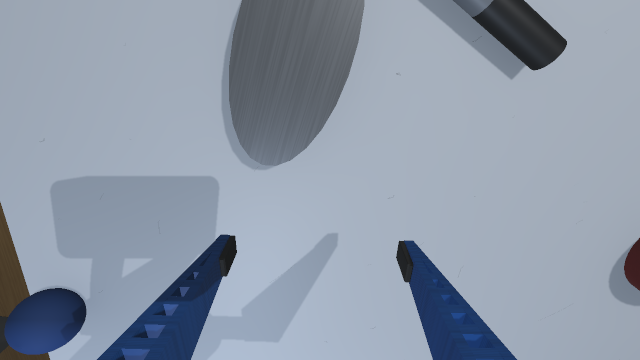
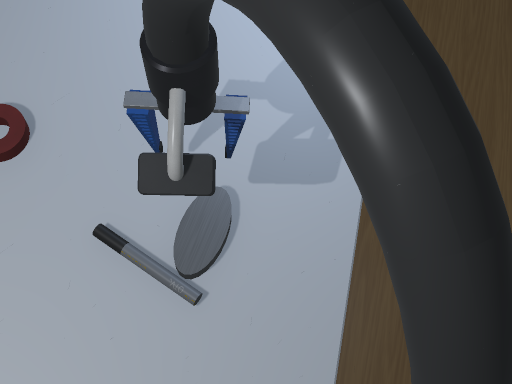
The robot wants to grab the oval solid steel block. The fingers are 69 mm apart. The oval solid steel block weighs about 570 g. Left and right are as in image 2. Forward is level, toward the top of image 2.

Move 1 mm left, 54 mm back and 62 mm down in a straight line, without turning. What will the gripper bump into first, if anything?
The oval solid steel block
